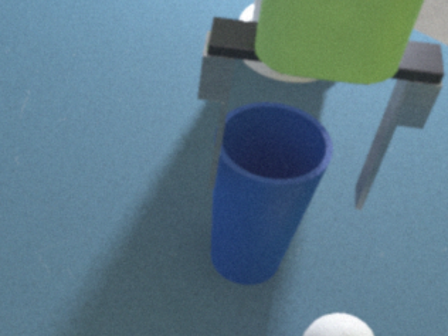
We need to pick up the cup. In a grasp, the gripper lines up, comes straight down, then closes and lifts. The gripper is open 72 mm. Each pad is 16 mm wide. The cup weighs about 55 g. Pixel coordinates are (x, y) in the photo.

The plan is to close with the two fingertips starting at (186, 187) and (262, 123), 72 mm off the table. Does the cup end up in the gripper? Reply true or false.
false
